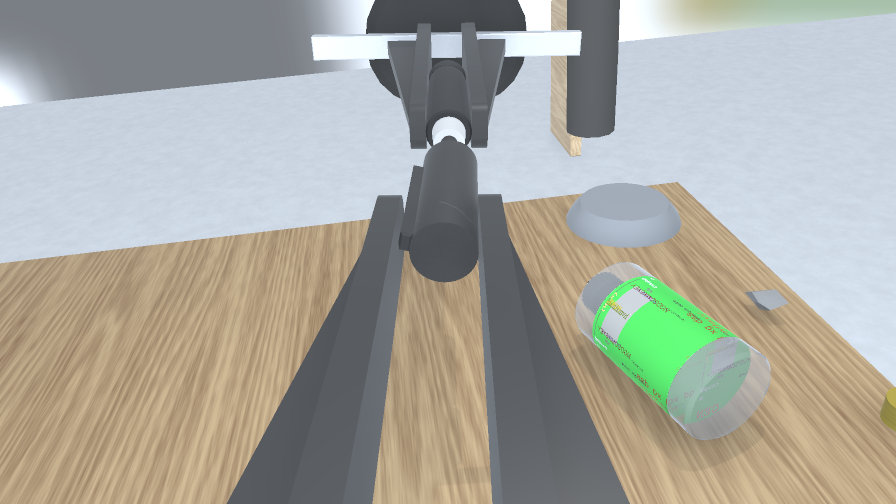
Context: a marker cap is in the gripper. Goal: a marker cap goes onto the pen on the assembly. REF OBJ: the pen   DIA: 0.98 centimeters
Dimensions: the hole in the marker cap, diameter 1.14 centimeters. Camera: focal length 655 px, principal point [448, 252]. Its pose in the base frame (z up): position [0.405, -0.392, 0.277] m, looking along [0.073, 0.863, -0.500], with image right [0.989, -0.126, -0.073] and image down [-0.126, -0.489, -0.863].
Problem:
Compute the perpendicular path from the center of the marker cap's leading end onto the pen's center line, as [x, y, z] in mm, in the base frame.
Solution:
[-0.4, 0.0, -3.0]
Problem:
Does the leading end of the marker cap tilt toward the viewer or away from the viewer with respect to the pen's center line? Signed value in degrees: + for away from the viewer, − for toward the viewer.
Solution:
-1
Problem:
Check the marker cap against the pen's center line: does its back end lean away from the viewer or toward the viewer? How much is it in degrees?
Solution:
1 degree away
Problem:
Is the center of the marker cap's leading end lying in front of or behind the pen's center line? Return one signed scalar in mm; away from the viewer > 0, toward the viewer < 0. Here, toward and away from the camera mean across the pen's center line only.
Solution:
-3.0
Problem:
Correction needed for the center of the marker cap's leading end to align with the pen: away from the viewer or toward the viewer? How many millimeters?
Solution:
3.0 mm away
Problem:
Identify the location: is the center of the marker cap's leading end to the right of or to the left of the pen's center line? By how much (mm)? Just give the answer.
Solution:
0.2 mm right
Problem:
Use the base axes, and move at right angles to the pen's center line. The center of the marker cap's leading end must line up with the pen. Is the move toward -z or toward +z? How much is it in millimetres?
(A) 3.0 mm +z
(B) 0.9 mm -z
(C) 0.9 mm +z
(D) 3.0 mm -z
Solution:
D
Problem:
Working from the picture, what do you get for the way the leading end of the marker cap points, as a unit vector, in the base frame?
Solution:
[0.16, 0.99, 0.01]
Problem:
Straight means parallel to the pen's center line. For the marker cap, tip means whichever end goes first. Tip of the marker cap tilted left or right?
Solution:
Right
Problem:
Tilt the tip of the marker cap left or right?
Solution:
Left
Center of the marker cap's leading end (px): [450, 165]
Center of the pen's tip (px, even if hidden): [449, 151]
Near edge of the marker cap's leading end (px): [449, 139]
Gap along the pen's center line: 17.3 mm
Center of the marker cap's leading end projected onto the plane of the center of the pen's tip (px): [449, 141]
